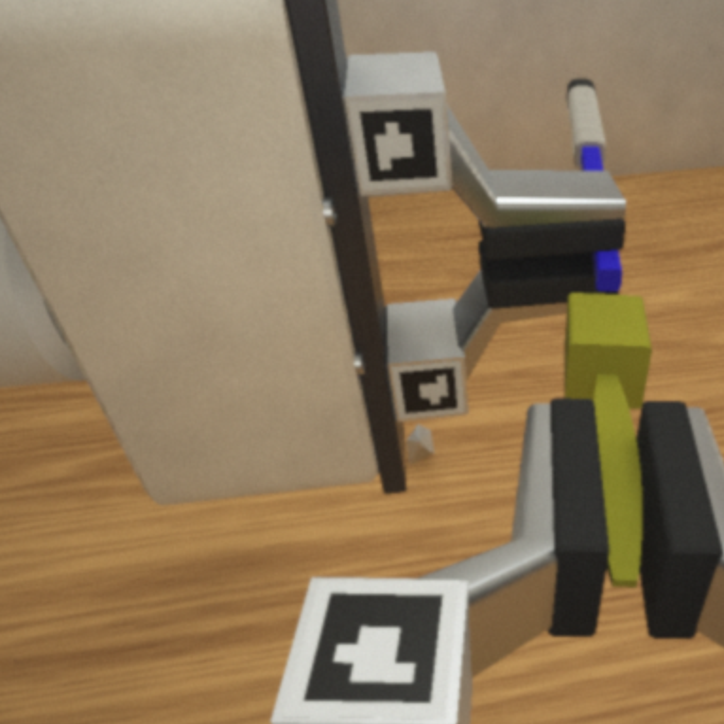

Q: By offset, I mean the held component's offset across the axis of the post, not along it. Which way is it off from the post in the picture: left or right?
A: Left
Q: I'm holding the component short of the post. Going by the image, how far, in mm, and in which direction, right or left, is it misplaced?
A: 2.6 mm, left
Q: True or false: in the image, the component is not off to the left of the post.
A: False
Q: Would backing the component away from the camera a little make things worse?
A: Yes
